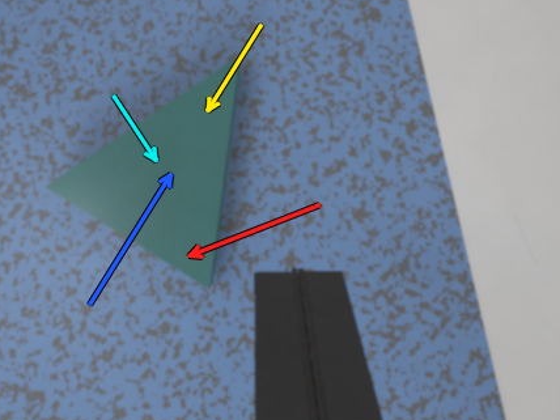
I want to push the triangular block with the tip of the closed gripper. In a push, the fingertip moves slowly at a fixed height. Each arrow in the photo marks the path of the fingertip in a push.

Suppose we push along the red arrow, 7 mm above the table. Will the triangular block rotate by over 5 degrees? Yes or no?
Yes
